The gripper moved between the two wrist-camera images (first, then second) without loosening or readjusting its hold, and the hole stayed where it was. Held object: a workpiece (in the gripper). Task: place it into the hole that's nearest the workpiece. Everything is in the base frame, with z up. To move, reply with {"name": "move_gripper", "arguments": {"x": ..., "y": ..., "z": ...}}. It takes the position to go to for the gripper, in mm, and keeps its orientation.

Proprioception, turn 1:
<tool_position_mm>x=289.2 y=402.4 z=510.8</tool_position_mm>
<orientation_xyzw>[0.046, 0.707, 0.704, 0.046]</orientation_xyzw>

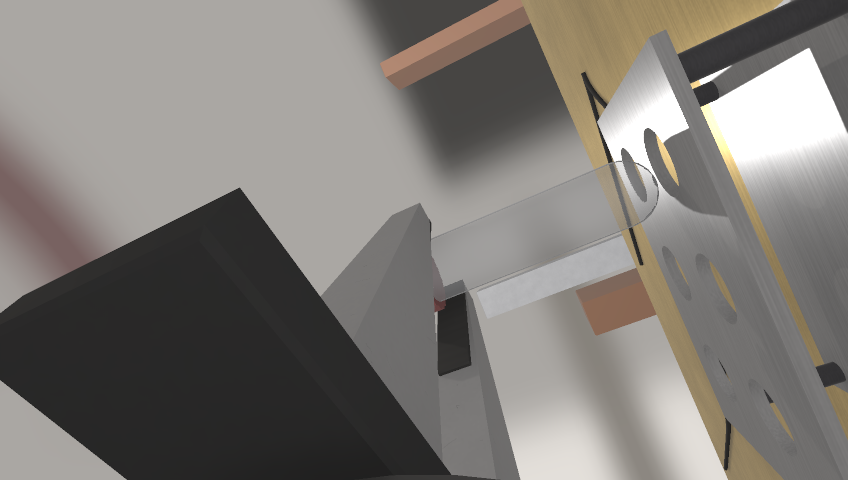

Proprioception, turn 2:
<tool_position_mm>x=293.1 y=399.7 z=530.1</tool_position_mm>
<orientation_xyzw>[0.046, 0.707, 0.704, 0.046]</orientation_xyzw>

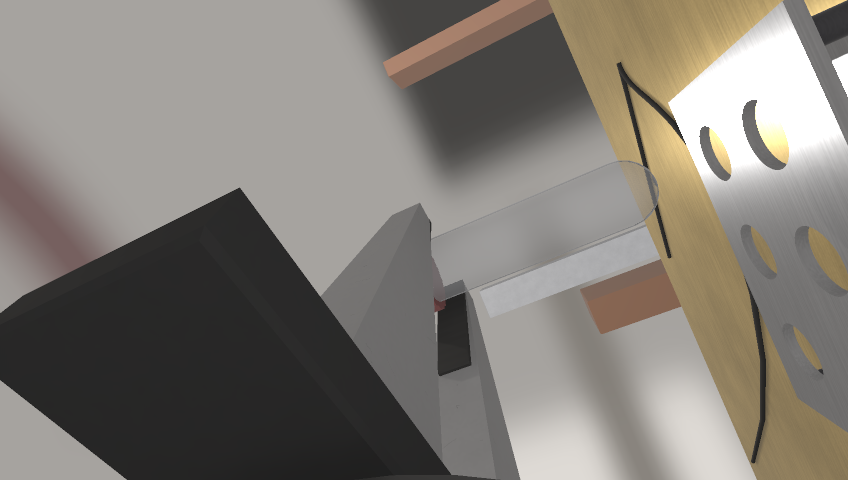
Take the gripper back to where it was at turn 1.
{"name": "move_gripper", "arguments": {"x": 289.2, "y": 402.4, "z": 510.8}}
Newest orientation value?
[0.046, 0.707, 0.704, 0.046]
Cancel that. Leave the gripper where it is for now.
{"name": "move_gripper", "arguments": {"x": 293.1, "y": 399.7, "z": 530.1}}
